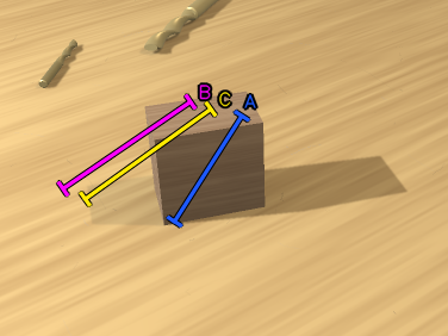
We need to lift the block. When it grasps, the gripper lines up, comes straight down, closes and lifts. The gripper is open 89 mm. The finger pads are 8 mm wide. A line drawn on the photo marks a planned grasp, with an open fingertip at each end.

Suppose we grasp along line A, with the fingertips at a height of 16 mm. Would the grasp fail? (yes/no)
no
